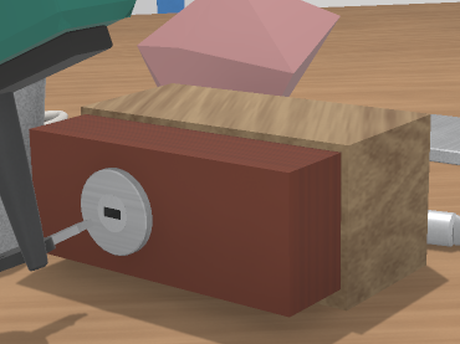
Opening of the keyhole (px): [112, 213]
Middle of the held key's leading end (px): [90, 222]
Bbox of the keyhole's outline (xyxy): [103, 206, 120, 220]
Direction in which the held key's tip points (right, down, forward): [0.64, -0.30, 0.71]
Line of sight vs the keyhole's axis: 45.9°
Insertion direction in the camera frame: [0.65, -0.24, 0.73]
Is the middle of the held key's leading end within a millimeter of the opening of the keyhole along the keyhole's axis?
No
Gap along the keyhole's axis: 9.3 mm
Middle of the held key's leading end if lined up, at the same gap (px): [91, 220]
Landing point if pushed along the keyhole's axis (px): [111, 215]
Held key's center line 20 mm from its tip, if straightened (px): [42, 240]
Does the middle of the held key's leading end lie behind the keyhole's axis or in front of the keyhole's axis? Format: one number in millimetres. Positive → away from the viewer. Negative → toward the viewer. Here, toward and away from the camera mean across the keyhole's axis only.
0.6
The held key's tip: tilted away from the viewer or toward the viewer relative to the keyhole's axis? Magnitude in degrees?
1.1° toward
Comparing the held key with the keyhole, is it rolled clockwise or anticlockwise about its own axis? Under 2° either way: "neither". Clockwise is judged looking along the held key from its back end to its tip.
Anticlockwise
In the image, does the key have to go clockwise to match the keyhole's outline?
Yes.
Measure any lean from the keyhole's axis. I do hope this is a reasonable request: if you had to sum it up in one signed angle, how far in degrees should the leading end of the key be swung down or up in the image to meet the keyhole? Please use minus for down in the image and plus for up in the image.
-3.5°
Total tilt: 3.6°
